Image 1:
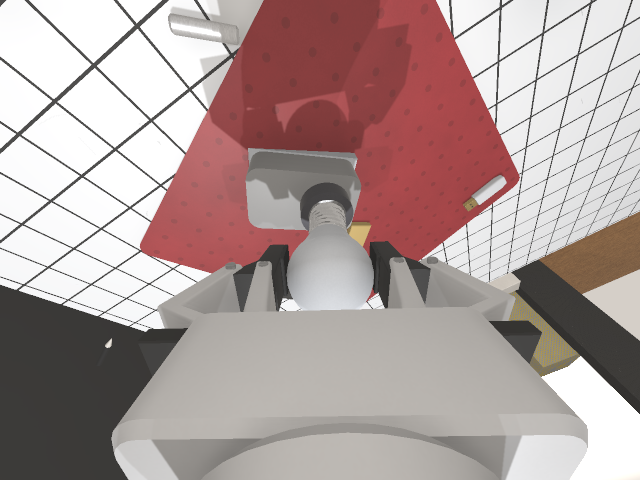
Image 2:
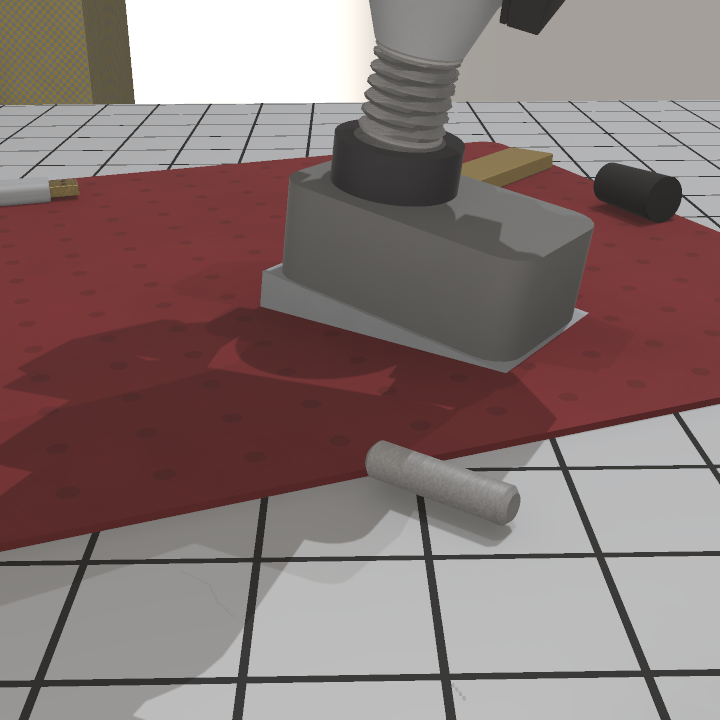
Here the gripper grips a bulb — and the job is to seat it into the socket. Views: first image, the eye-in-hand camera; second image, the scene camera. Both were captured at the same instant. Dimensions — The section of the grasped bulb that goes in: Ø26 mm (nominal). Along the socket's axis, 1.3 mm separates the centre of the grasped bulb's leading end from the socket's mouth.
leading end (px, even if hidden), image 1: (327, 216)
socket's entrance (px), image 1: (327, 216)
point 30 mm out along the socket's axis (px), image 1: (333, 243)
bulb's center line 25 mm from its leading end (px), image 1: (328, 239)
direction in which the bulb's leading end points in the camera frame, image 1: [0.00, -0.67, 0.74]
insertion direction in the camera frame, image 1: [-0.10, -0.67, 0.74]
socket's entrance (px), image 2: (400, 137)
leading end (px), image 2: (400, 134)
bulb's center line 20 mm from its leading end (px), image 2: (415, 66)
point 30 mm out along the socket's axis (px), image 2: (413, 32)
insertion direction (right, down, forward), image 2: [-0.11, 0.87, 0.48]
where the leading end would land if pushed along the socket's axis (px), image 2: (399, 138)
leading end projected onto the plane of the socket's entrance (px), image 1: (326, 215)
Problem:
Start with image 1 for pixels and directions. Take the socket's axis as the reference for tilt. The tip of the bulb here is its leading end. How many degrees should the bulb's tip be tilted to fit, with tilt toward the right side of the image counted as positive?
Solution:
-5.3°
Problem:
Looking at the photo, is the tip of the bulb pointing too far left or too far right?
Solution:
It's pointing too far right.
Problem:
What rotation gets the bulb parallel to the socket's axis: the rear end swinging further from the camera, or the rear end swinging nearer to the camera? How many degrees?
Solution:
1.1 deg further
